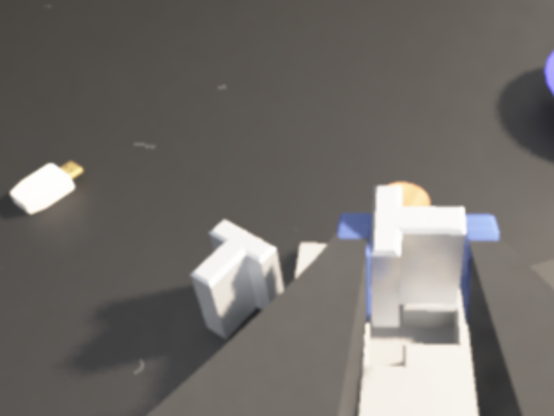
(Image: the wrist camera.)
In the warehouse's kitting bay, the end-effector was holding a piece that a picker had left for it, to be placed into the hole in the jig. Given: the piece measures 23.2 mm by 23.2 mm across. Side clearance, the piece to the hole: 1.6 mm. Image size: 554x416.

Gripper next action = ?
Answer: It's lined up and straight, so guide it straight in.
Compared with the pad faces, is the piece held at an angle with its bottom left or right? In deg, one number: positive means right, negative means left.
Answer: 0
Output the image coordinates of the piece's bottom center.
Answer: (415, 293)
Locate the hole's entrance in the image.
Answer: (412, 325)
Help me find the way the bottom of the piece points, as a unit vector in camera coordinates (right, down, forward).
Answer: [0.00, 0.72, 0.70]
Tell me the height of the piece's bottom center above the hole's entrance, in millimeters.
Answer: 16 mm
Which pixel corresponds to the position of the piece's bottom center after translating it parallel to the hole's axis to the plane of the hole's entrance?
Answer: (413, 325)
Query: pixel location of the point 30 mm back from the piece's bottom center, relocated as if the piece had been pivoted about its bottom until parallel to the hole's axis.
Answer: (418, 223)
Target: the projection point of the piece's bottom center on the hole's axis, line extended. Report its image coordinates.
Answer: (413, 292)
